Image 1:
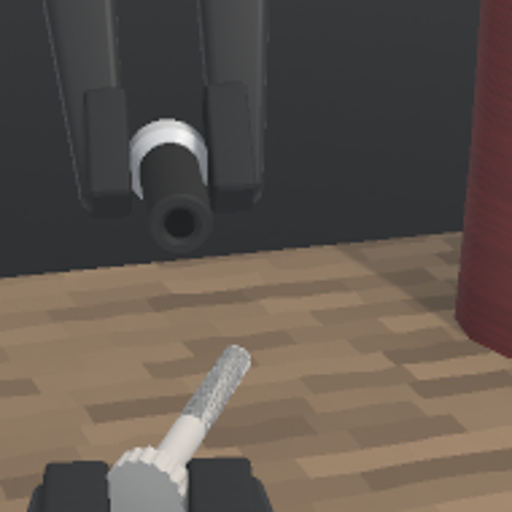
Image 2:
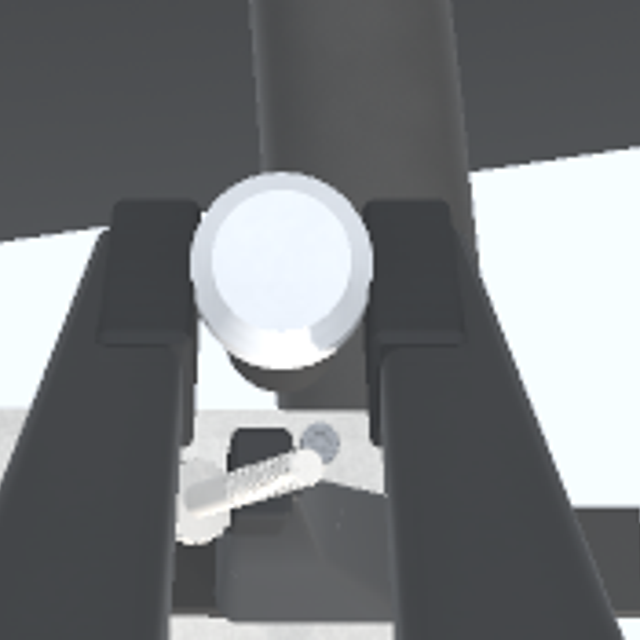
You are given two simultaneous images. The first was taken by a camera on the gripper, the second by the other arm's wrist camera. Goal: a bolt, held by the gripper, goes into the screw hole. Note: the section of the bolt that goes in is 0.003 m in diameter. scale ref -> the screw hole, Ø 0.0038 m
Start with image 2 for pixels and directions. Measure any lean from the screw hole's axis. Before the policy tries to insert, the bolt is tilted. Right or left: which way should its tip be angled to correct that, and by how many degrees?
Left, 23 degrees
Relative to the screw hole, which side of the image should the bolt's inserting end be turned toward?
Left
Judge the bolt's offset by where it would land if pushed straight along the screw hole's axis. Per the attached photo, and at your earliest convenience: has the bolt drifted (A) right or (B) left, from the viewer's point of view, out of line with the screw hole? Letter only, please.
A
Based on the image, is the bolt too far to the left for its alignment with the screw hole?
No
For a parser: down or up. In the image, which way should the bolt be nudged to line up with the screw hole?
up
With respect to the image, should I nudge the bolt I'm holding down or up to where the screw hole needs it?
up
